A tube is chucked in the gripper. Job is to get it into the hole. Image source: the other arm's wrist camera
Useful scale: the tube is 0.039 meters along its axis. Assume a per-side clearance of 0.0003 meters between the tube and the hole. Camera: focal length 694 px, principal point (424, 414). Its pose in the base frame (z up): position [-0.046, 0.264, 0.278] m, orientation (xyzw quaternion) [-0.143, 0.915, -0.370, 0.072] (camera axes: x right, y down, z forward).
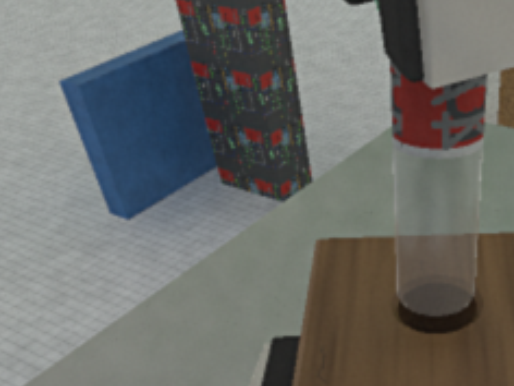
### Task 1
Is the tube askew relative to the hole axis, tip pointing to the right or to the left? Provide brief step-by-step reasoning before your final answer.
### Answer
Tip at (435, 296)
20 mm back along its center line: (438, 129)
If it were straight, that would be at (431, 140)
The difference has a component of 6.7 px to the right
At about 9.8 px/mm, that's 6.7 / 9.8 = 0.7 mm
Its rear end leans asin(0.7 / 20) = 2° that way, so its tip points to the left
Final answer: Left
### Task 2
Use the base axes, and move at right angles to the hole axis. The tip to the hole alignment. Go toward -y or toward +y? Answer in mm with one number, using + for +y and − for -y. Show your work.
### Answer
Move to the right ≈ 0.2 mm, along [-0.95, -0.32, 0.00]
Move further from the camera ≈ 1.8 mm, along [0.32, -0.95, 0.05]
y: 0.2 × -0.32 + 1.8 × -0.95 = -1.8 mm
Final answer: -1.8
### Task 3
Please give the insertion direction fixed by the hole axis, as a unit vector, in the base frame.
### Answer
[0.01, -0.05, -1.00]
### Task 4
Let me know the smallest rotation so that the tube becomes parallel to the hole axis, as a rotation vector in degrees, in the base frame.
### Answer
[-8, -1, 0]
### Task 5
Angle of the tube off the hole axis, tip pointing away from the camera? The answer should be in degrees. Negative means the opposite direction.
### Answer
-8
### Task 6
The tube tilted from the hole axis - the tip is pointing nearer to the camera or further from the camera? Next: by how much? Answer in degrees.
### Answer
8 degrees nearer
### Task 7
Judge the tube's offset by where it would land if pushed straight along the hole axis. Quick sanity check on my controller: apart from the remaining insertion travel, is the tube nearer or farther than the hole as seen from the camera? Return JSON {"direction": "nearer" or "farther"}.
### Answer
{"direction": "nearer"}
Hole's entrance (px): (437, 302)
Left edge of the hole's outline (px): (397, 304)
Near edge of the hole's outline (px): (437, 329)
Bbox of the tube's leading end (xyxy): [401, 279, 470, 315]
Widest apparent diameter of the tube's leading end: 69 px
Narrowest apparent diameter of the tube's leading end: 37 px
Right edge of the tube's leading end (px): (470, 296)
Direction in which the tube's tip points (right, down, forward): [0.00, 0.75, 0.66]
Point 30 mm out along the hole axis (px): (431, 54)
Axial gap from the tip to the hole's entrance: 2.4 mm
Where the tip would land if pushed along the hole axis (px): (435, 312)
